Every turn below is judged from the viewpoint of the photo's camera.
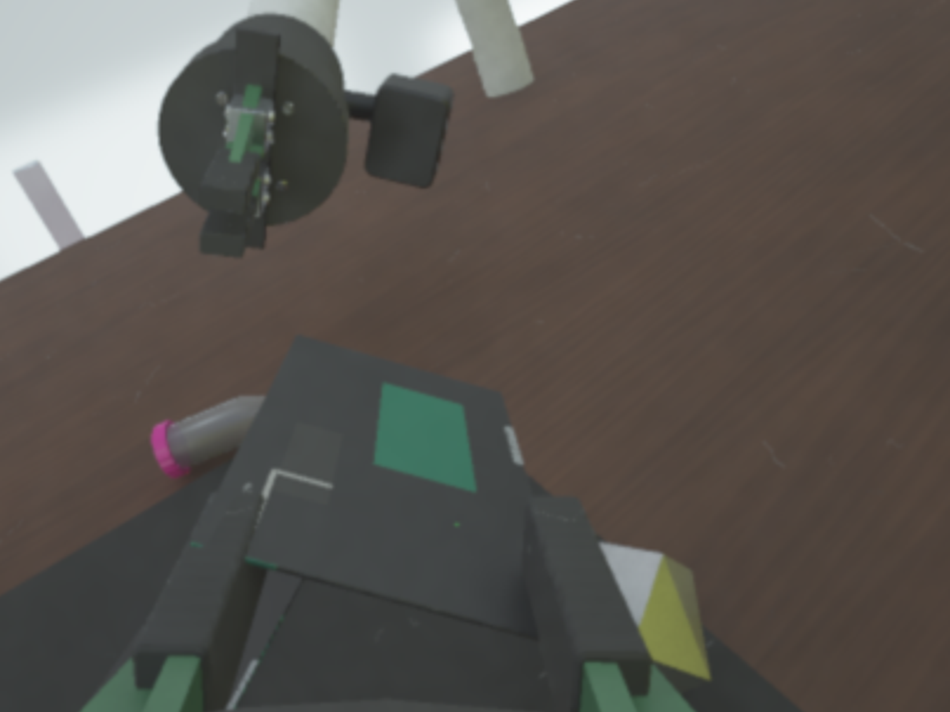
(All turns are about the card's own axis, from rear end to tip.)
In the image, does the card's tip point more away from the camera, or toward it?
away
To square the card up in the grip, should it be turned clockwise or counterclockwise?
counterclockwise
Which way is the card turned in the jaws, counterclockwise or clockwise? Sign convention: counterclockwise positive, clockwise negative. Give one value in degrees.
-15.7
